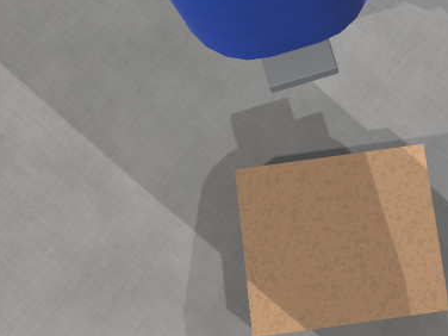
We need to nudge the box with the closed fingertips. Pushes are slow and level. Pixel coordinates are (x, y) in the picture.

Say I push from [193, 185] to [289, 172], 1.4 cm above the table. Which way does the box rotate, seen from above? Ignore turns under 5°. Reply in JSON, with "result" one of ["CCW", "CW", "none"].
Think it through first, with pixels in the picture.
In the picture, it goes mostly right.
The center of mass is at [341, 241].
The push's line passes above the center of mass.
Pushing right, above the center of mass, turns it clockwise.
Answer: {"result": "CW"}
